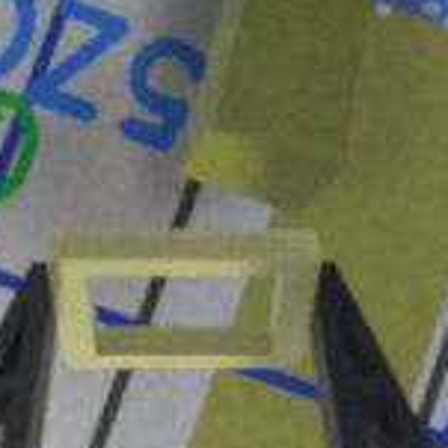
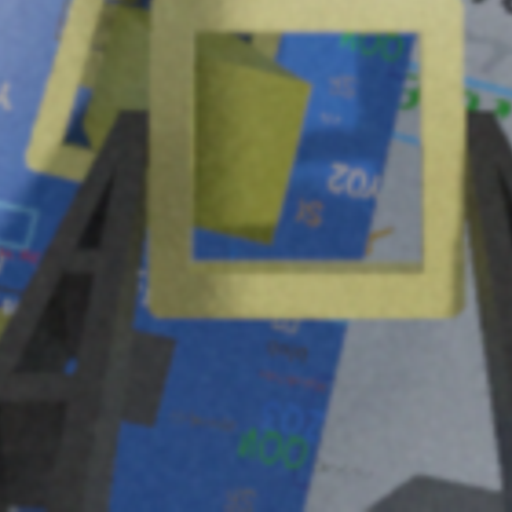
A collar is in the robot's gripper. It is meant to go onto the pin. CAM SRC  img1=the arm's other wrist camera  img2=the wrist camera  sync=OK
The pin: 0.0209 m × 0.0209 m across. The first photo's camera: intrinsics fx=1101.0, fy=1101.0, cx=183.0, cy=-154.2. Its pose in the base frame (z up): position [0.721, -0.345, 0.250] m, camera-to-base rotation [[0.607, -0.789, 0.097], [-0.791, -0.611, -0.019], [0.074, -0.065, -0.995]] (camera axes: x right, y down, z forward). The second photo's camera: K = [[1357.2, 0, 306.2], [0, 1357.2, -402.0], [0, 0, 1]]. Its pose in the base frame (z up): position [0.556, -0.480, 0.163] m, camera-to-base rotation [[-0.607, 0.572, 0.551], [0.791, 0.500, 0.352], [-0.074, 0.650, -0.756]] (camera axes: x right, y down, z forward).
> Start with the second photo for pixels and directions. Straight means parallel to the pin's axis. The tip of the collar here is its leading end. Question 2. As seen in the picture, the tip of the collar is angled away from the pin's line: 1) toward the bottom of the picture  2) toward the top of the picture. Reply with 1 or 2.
2
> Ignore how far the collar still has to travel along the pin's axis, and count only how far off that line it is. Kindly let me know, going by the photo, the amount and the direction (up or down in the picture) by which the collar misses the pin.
Up, 3.7 mm
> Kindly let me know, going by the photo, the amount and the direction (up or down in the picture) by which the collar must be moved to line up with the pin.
Down, 3.7 mm
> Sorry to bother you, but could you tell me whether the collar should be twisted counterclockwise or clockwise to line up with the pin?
Clockwise
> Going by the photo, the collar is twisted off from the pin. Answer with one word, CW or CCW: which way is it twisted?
CCW
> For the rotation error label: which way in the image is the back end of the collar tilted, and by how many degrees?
Left, 13.6°
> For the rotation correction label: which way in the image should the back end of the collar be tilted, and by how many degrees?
Right, 13.6°
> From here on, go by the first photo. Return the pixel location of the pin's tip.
(257, 171)
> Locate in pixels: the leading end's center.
(183, 287)
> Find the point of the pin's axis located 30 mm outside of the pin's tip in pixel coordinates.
(216, 367)
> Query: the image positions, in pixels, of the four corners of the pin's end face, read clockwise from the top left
(214, 122), (344, 168), (297, 215), (178, 173)
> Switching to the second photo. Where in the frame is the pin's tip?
(218, 145)
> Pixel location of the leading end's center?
(306, 141)
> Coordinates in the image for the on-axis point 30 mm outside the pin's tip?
(265, 197)
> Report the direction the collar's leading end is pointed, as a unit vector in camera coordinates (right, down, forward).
[0.00, 0.12, 0.99]
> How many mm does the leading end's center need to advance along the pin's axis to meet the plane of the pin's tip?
19.1 mm
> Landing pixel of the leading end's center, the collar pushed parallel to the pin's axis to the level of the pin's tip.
(273, 114)
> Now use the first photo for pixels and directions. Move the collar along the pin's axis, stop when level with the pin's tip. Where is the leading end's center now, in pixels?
(211, 171)
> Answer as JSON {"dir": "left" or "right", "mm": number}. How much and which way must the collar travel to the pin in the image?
{"dir": "right", "mm": 7.2}
